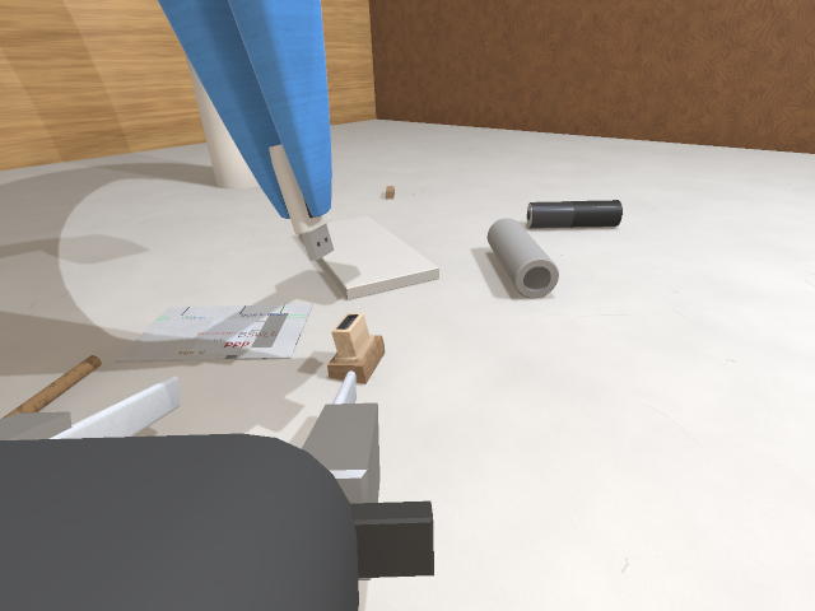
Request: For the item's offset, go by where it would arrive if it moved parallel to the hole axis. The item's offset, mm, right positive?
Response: -2.8 mm

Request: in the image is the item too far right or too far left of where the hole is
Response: too far left

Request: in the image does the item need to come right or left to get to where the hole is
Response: right
